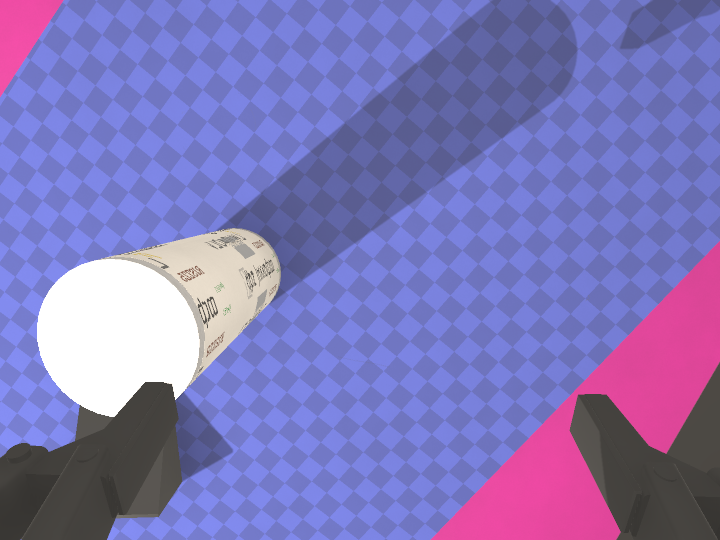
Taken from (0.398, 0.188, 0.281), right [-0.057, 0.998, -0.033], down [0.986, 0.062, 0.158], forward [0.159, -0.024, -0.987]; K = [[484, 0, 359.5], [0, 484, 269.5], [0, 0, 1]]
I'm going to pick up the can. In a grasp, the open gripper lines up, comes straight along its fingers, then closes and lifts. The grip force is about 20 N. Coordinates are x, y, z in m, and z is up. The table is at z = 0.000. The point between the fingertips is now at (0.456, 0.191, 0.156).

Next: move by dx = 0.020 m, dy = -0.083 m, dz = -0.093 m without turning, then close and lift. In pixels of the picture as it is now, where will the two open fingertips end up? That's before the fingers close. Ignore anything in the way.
(83, 345) and (311, 351)

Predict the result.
It slips out as the fingers close.
